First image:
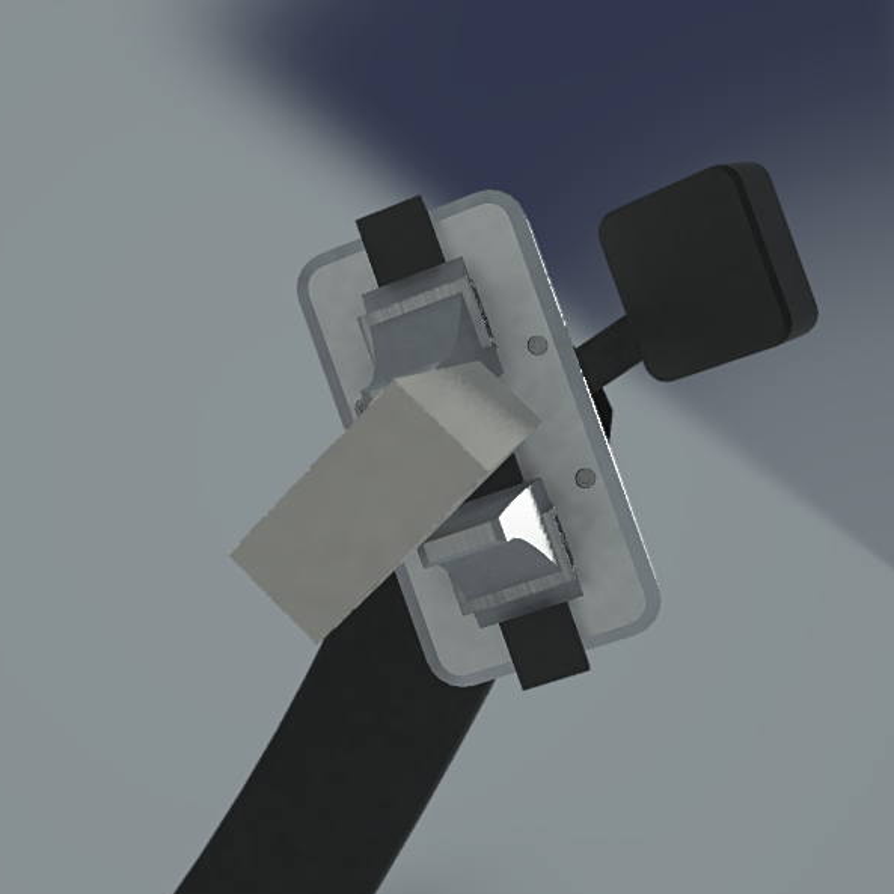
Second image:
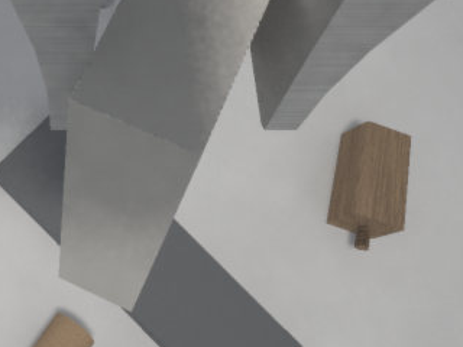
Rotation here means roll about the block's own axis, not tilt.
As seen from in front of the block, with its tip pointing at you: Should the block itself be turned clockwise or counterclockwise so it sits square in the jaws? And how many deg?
clockwise, 26.2°
